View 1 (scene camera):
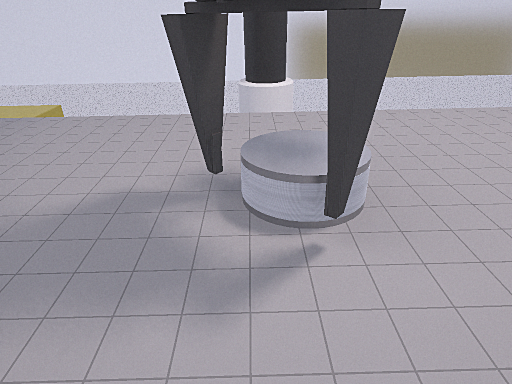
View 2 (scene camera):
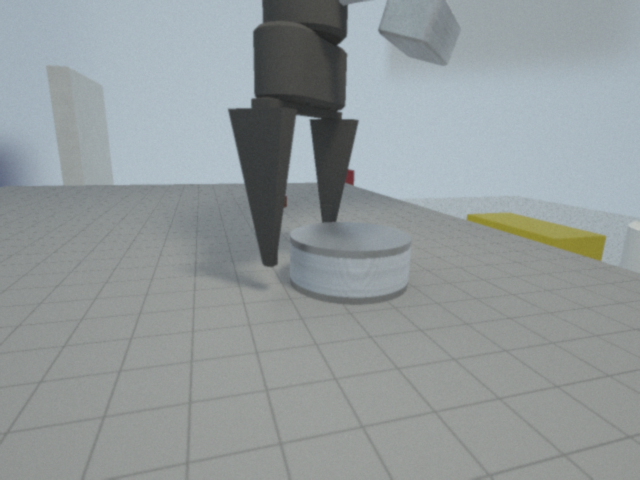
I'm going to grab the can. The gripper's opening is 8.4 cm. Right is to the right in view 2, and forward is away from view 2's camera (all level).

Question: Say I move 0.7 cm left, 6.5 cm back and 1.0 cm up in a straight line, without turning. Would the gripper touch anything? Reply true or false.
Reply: true
